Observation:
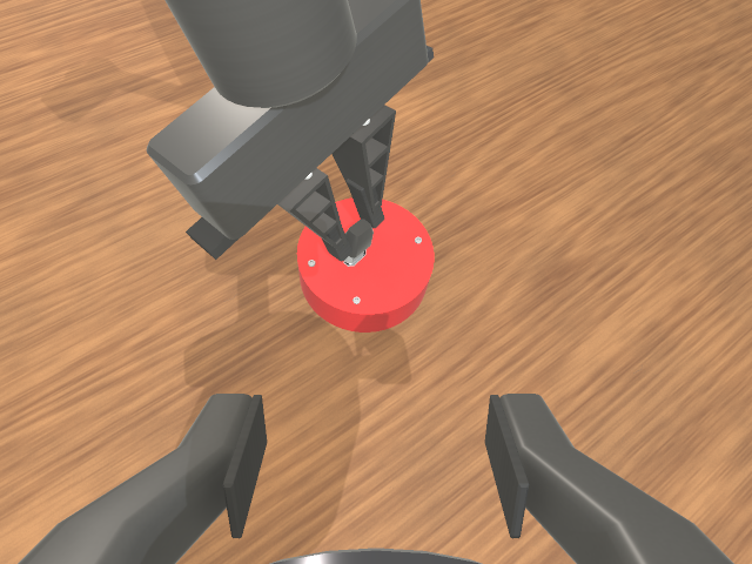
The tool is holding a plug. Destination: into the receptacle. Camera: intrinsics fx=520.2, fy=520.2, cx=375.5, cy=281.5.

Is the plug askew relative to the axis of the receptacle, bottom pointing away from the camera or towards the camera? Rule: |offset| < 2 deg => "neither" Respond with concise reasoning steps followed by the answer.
If it were straight, the plug would be seen about 31° from end-on
It's seen about 36° from end-on
Its top leans 36 - 31 = 5° away from the camera, so its bottom points towards the camera
Final answer: Towards
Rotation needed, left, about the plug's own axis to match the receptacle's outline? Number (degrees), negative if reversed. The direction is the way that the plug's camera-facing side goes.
-2
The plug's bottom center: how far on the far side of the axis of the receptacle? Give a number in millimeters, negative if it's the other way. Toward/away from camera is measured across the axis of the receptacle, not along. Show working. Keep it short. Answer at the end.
Bottom at (354,256), receptacle at (356,257)
Gap along the axis ≈ 2.6 mm
Pushed straight in, it lands at (354,258)
Its miss has a component of 1.5 px towards the camera
Scale that way ≈ 1.5 px/mm
Offset = 1.5 / 1.5 = 1.0 mm
Final answer: -1.0
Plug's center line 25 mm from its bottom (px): (359,228)
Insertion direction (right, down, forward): [-0.07, 0.47, 0.88]
